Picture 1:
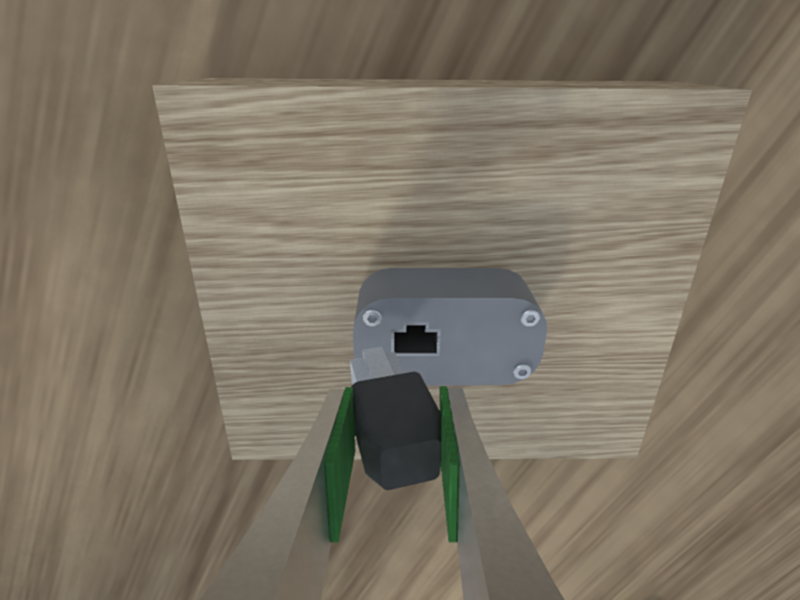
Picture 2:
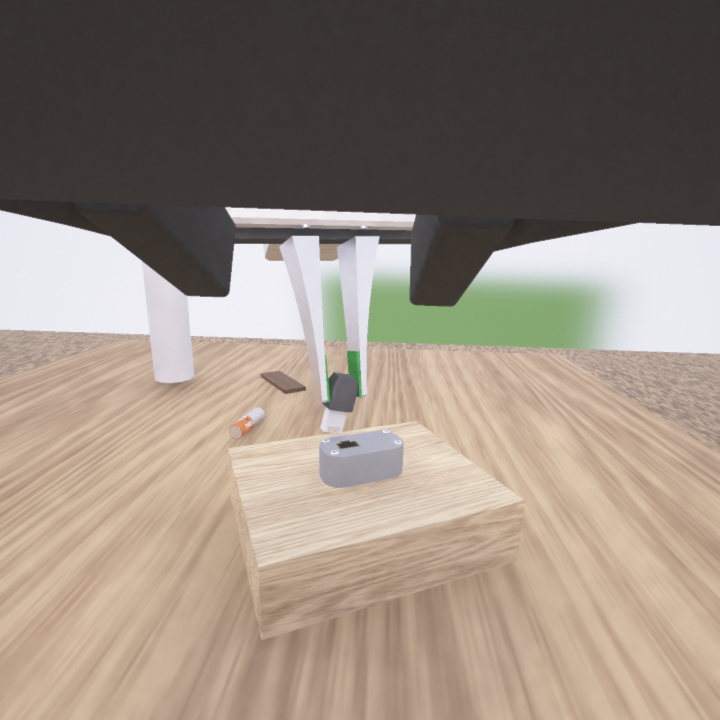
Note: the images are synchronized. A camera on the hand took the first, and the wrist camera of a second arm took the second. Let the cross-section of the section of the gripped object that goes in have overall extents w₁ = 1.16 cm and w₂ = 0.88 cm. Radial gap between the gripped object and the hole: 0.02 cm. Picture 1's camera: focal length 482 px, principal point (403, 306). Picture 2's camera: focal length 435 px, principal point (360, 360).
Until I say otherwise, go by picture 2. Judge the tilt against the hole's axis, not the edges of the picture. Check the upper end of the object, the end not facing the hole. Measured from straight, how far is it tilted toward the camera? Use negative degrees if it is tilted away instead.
-6.0°
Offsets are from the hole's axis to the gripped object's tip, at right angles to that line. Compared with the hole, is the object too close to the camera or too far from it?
Too close
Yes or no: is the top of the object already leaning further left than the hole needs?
no
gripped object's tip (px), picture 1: (373, 365)
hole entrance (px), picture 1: (415, 342)
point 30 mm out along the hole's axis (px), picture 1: (420, 414)
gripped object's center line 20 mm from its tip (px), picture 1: (391, 415)
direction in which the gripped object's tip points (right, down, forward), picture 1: [-0.26, -0.43, 0.86]
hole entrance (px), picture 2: (347, 445)
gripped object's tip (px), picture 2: (330, 430)
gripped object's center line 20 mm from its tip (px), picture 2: (338, 399)
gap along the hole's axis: 11.1 mm
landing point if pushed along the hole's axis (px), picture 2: (330, 447)
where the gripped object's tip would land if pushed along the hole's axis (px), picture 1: (374, 342)
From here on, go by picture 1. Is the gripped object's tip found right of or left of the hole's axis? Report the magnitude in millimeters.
11.3 mm left
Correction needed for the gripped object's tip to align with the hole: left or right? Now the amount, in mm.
11.3 mm right
